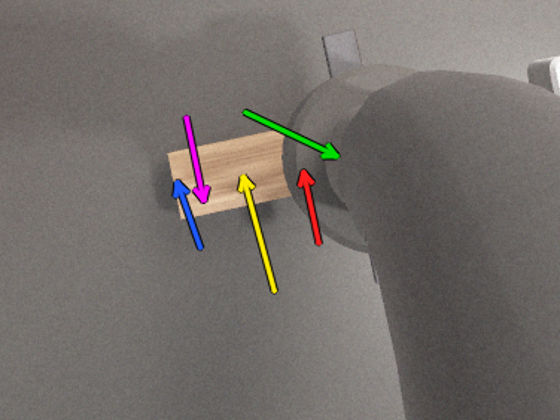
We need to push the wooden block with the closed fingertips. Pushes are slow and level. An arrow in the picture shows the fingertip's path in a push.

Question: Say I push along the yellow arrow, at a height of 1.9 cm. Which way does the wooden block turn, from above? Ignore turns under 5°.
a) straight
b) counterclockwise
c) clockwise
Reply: a
